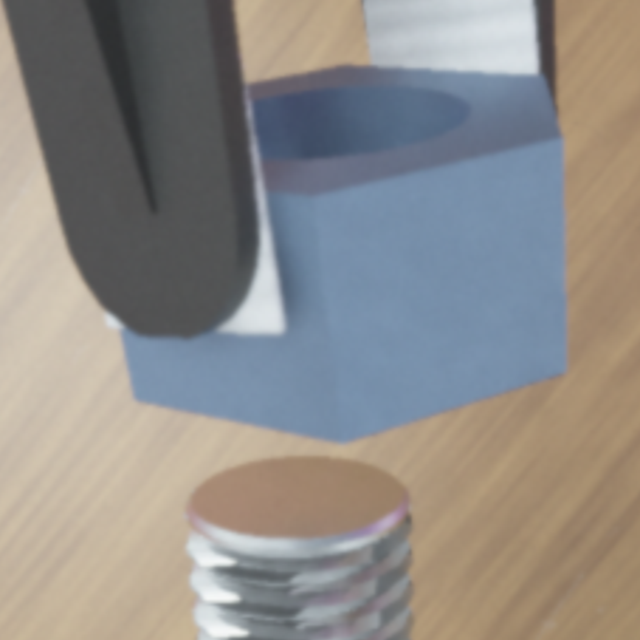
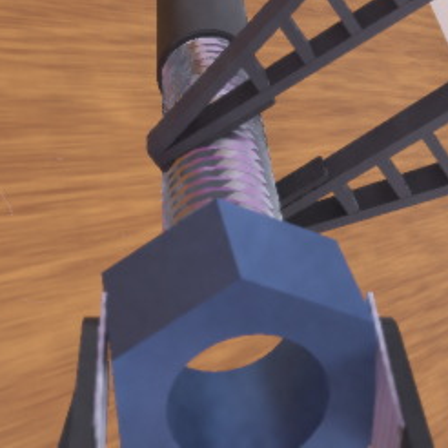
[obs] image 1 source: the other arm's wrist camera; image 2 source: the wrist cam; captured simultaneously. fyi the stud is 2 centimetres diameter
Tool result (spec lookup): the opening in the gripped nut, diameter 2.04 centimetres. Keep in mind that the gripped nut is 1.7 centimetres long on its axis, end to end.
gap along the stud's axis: 14.0 mm
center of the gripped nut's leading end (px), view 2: [223, 311]
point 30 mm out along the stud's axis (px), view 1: [279, 124]
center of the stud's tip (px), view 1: [298, 494]
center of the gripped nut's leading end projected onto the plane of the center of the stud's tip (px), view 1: [360, 503]
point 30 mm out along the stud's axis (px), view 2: [242, 433]
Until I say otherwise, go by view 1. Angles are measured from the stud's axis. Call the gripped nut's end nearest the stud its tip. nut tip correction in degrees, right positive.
-4
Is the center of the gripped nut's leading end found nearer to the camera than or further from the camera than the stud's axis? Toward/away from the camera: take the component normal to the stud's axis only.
nearer
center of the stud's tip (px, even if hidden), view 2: [227, 279]
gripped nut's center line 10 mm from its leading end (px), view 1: [341, 215]
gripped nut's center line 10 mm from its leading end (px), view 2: [237, 362]
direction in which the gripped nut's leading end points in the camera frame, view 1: [0.07, 0.83, 0.55]
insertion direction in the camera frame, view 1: [0.00, 0.89, 0.46]
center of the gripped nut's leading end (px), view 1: [355, 340]
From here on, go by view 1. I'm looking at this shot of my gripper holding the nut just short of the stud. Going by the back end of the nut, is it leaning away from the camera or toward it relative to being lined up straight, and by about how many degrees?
Toward the camera, 5°
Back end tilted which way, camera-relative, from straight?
Toward the camera.
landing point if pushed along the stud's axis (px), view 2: [217, 249]
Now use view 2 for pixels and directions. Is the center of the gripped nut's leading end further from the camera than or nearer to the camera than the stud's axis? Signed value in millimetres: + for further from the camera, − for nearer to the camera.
-5.6
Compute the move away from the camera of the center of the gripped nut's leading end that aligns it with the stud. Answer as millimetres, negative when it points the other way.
5.6
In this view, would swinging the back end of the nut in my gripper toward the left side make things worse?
No
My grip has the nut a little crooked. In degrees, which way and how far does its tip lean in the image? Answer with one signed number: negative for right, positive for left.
7°
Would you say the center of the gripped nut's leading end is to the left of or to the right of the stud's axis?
left
